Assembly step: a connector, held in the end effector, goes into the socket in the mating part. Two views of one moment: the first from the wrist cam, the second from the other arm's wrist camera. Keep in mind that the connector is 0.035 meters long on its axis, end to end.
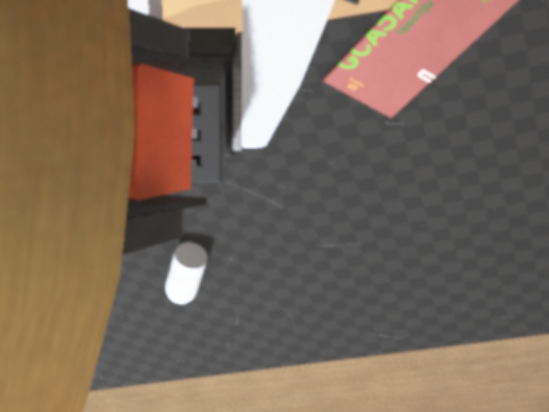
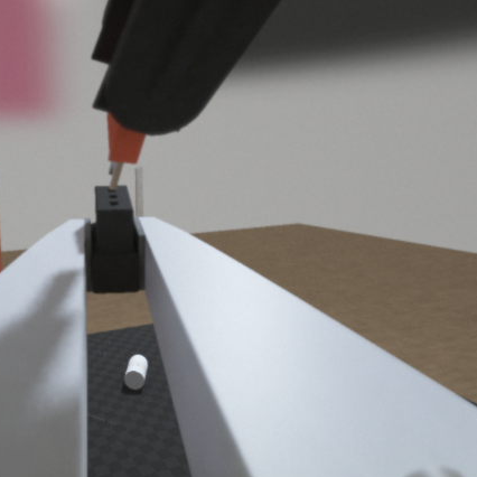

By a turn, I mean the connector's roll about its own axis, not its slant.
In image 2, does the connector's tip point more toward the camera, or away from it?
away

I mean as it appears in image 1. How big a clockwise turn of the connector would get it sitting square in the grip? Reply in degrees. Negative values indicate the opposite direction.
0
